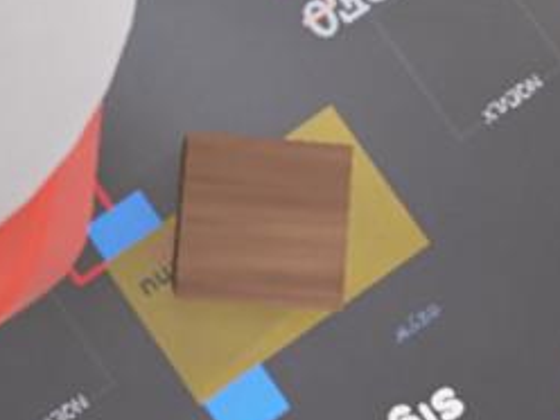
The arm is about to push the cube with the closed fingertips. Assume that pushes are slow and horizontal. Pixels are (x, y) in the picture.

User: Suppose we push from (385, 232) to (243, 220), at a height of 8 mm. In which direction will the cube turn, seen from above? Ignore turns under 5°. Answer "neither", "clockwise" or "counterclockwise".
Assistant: neither
